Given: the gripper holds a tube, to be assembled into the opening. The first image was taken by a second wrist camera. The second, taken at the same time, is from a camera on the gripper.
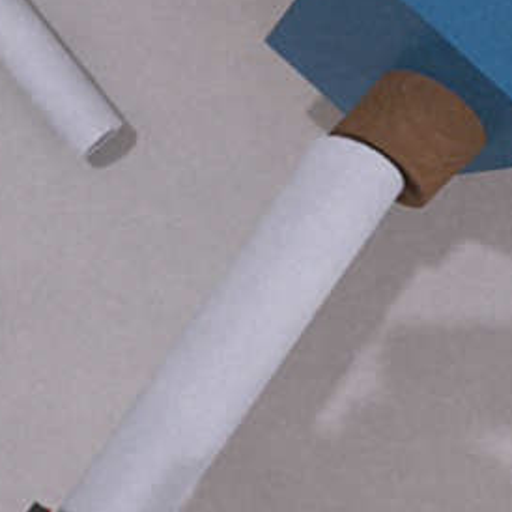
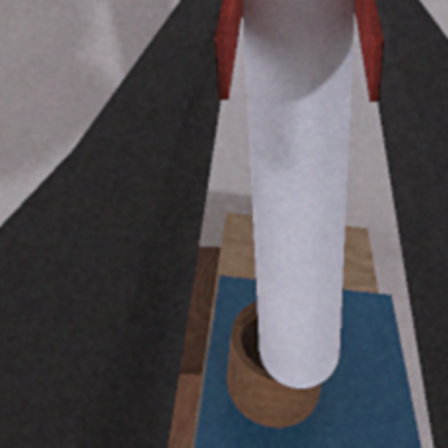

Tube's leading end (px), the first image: (356, 166)
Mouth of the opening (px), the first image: (375, 169)
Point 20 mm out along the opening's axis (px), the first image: (310, 237)
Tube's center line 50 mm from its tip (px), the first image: (222, 358)
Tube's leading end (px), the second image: (299, 346)
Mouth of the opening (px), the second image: (279, 336)
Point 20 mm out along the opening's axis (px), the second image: (287, 277)
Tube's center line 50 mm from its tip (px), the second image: (299, 208)
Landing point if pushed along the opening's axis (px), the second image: (297, 358)
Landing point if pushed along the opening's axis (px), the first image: (369, 152)

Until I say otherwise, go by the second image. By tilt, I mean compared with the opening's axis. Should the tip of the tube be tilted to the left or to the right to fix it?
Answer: The tip should be tilted to the left.

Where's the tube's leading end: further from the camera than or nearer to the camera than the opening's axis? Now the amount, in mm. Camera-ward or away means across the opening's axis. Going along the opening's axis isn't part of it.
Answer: Nearer, 5 mm

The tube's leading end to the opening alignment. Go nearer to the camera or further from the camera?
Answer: Further

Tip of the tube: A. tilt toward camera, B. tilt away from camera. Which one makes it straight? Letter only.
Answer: A

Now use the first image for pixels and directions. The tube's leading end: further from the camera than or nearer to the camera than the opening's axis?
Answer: Nearer
